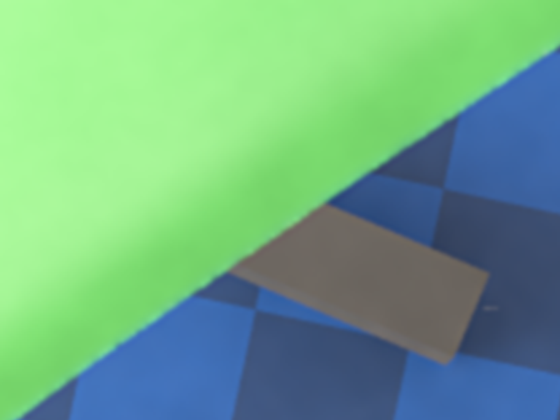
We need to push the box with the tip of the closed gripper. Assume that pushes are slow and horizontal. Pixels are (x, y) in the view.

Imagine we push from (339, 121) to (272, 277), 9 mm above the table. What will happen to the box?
It slides, and turns counterclockwise by about 40° (seen from above).
